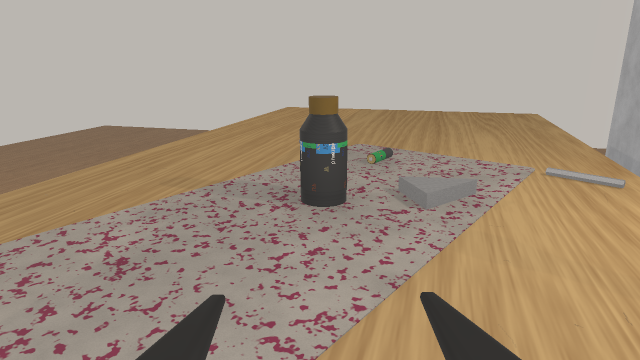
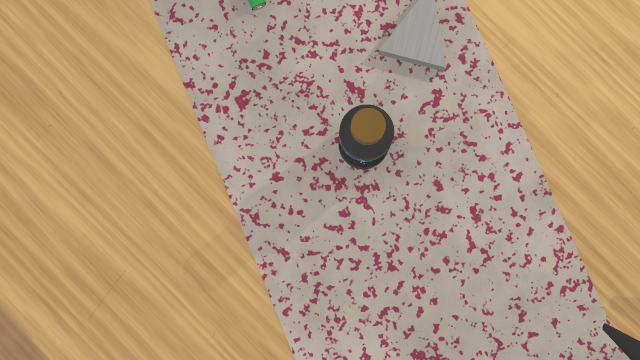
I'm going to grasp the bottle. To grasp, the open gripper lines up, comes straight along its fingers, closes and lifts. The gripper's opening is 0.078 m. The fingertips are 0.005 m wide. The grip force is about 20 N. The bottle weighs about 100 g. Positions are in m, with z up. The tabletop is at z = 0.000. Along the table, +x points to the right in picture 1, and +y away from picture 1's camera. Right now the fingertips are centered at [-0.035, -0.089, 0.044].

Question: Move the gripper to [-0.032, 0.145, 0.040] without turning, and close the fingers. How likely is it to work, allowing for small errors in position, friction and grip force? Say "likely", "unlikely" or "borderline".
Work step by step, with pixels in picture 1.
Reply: Open fingertips: [282, 165] and [365, 165]
Their height above the table: 0.040 m
Way in: clear.
The fingers overlap it by 0.005 m from their tips.
They meet a corner or a slope.
That's too steep for friction to hold.
Answer: unlikely
